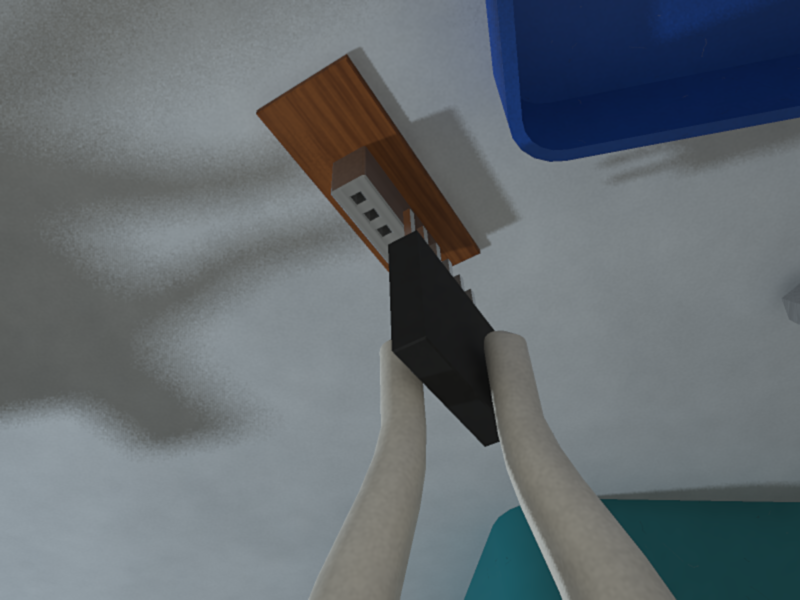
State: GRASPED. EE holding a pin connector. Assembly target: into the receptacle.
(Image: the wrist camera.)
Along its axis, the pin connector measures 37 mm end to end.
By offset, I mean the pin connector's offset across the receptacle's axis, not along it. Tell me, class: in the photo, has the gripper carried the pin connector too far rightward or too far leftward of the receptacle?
It has carried it too far rightward.
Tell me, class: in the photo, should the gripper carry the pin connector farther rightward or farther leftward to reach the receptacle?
It should carry it farther leftward.
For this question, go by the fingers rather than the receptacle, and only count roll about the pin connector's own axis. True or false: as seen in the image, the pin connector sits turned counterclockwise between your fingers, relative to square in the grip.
True
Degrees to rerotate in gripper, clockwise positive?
+30°
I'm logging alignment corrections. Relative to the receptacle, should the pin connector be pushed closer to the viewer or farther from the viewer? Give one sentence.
It should be pushed farther from the viewer.
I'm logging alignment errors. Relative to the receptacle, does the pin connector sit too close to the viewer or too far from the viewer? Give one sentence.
It sits too close to the viewer.
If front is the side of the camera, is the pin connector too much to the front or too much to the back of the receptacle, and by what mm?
Too much to the front, 3.0 mm.
